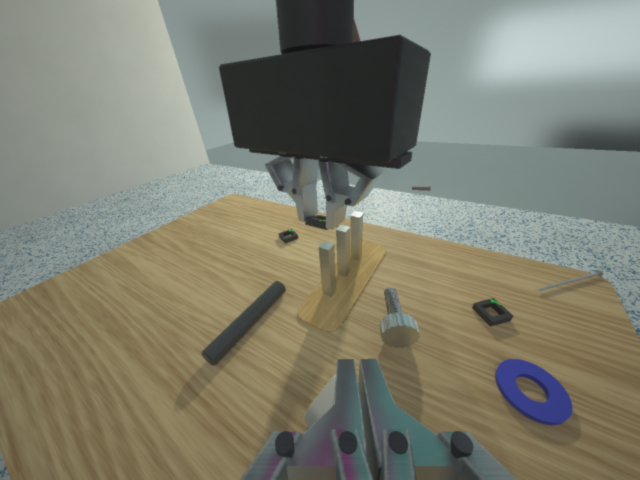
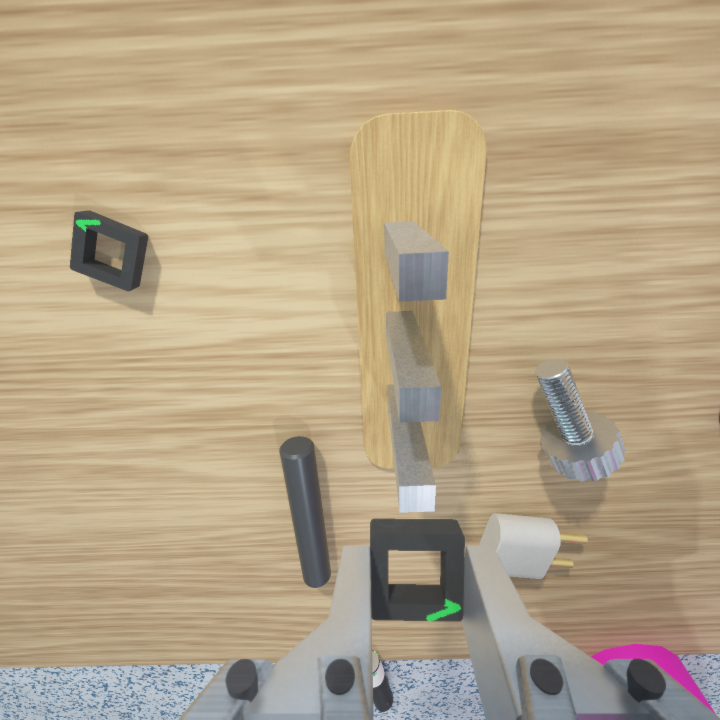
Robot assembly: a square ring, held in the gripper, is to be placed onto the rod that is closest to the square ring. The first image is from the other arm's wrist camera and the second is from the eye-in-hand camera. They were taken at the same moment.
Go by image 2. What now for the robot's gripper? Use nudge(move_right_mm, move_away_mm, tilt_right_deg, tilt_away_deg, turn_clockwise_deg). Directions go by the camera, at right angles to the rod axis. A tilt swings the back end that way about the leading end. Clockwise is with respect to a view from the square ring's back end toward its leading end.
nudge(3.3, 0.7, -2, 20, -2)
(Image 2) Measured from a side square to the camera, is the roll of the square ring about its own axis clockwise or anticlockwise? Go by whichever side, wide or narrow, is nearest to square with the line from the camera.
Clockwise
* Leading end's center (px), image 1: (321, 225)
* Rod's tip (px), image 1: (326, 245)
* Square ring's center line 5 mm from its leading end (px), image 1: (322, 219)
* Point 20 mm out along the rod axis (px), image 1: (325, 225)
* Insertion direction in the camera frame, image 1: [0.07, 0.83, 0.55]
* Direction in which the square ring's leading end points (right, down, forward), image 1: [-0.11, 0.96, 0.27]
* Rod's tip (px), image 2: (417, 499)
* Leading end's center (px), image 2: (413, 559)
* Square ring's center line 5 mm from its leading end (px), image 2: (416, 573)
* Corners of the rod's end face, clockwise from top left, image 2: (399, 486), (435, 485), (434, 511), (399, 512)
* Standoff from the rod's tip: 0.019 m
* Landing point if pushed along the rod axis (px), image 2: (405, 498)
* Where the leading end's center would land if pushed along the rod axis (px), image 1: (323, 244)
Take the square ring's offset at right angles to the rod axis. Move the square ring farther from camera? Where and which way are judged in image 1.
No
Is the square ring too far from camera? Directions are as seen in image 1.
Yes
